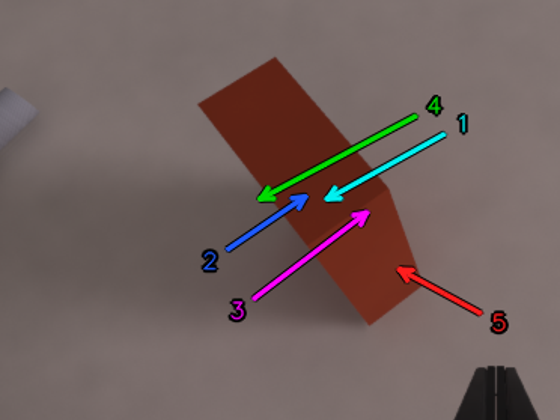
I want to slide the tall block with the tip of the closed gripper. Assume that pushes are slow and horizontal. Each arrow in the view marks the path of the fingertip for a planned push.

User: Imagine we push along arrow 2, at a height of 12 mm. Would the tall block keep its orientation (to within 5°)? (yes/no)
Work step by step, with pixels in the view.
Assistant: The push goes from (228, 249) to (305, 196).
In the view, it goes mostly right.
The center of mass is at (328, 209). Projected to the push's height, it's at (348, 242).
The push's line passes above the center of mass.
Pushing right, above the center of mass, turns it clockwise.
Answer: no
